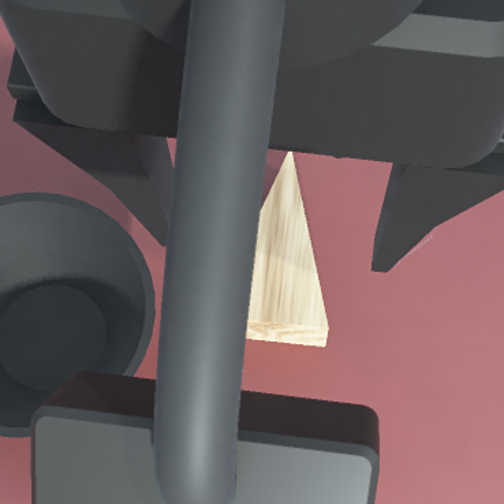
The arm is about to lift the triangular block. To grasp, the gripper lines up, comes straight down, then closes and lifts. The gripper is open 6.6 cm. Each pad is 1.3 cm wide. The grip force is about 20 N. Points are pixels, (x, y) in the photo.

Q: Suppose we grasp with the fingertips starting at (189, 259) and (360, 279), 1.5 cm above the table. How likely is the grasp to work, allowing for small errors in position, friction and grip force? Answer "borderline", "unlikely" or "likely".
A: likely
